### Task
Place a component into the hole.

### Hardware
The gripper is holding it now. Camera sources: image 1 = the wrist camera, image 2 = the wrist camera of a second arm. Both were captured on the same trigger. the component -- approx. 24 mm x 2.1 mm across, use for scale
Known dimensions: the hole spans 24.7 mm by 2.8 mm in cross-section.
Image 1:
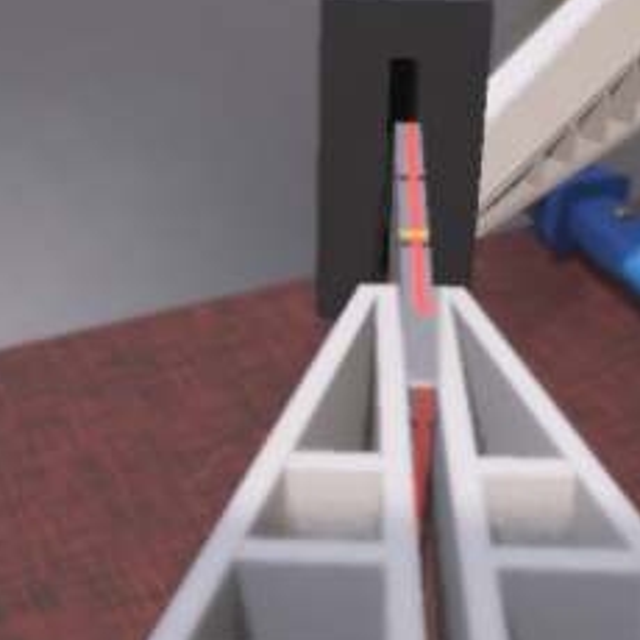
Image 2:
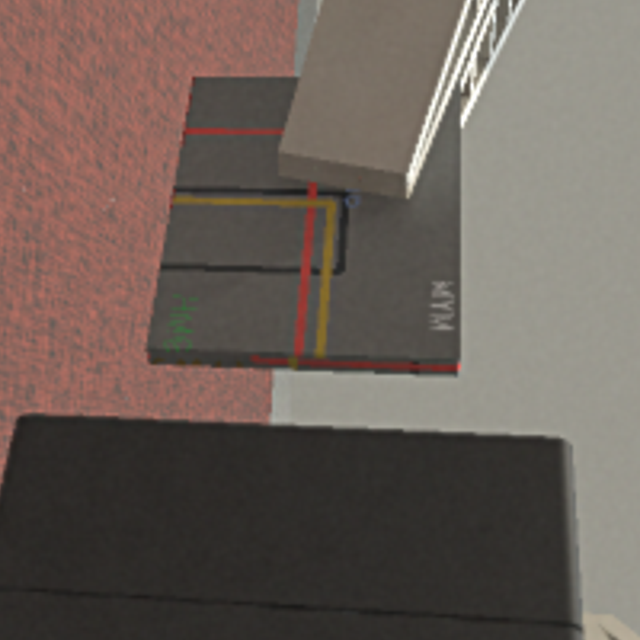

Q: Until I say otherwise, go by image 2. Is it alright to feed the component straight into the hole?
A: Yes. It's lined up and straight, so push it straight in.
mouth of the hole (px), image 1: [399, 170]
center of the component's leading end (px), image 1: [402, 238]
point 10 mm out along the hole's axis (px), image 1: [401, 230]
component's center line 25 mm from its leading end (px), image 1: [410, 444]
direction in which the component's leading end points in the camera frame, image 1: [0.02, -0.44, 0.90]
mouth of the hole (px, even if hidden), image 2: [290, 485]
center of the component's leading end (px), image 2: [300, 363]
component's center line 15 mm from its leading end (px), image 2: [313, 221]
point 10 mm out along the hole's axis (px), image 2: [299, 375]
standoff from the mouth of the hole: 11 mm
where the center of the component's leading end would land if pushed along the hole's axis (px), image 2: [290, 485]
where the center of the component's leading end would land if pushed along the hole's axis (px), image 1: [399, 170]
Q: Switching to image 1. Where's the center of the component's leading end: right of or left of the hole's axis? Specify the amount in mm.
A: 0 mm
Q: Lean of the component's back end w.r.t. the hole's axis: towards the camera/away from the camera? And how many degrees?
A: 0.0°
